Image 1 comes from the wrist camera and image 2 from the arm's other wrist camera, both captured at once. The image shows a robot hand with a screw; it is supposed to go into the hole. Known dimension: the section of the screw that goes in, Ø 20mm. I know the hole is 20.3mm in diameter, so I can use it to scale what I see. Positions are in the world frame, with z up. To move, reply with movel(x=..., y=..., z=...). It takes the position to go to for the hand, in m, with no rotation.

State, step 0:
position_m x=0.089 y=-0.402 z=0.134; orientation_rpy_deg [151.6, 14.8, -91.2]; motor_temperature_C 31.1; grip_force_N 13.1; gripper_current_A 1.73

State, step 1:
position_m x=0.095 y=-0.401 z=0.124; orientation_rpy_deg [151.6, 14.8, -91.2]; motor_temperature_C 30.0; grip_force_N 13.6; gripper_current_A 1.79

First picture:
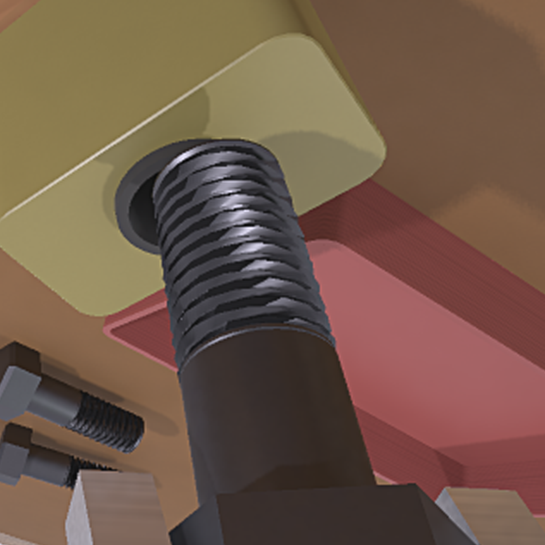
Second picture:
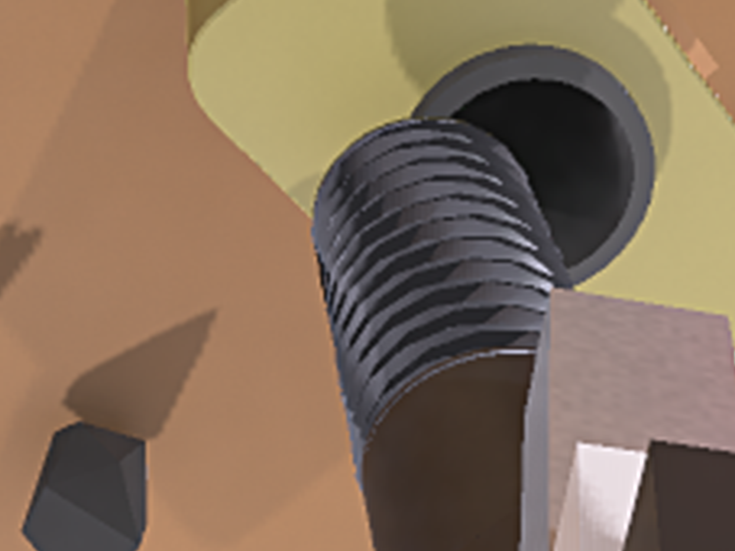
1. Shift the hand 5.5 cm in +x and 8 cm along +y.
movel(x=0.150, y=-0.321, z=0.124)
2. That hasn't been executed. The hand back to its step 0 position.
movel(x=0.089, y=-0.402, z=0.134)
